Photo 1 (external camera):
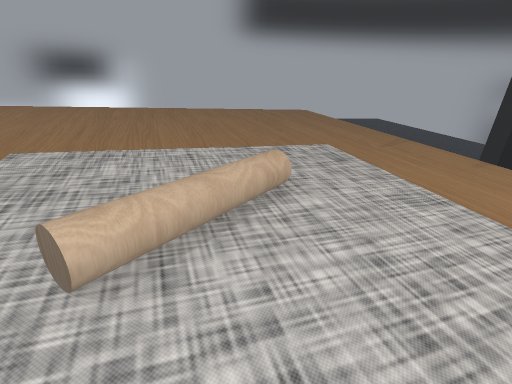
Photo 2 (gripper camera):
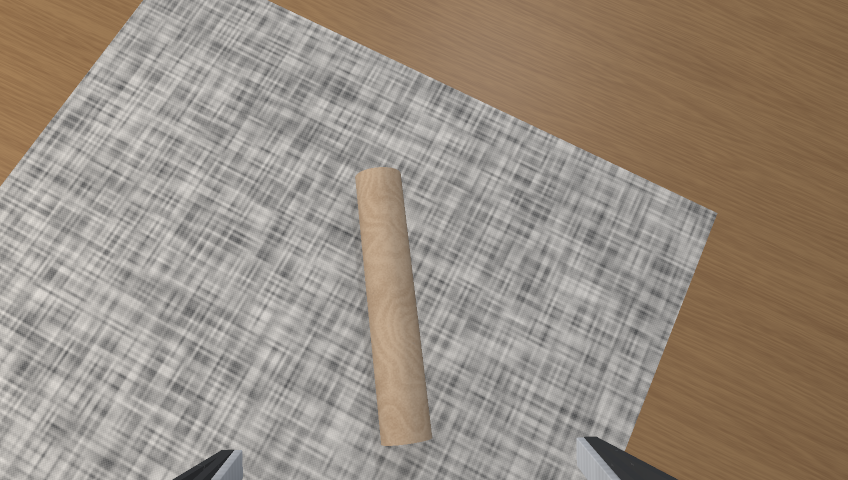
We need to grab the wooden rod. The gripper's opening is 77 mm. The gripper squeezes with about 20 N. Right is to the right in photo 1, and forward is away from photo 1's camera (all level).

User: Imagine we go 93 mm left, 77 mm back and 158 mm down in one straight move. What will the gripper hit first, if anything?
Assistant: Nothing
